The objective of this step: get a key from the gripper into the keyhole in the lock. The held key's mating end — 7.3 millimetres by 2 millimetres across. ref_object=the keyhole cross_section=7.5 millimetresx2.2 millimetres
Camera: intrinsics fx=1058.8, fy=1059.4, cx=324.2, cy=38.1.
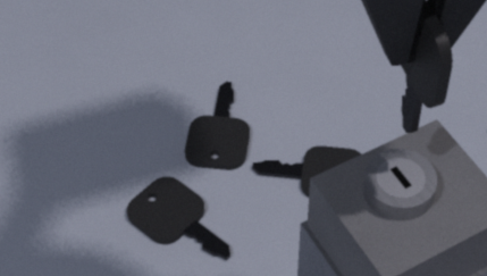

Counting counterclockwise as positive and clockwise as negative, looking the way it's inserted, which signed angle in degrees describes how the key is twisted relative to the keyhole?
-10°
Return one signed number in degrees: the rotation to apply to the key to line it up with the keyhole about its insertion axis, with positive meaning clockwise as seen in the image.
-10
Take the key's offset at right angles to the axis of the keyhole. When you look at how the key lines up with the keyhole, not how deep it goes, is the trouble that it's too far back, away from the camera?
Yes
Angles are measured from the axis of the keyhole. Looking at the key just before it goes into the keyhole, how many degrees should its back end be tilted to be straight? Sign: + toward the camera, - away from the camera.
-3°
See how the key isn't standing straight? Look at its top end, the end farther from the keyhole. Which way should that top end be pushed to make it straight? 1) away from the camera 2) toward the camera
1
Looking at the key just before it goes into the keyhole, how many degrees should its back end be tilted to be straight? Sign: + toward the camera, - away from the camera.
-3°
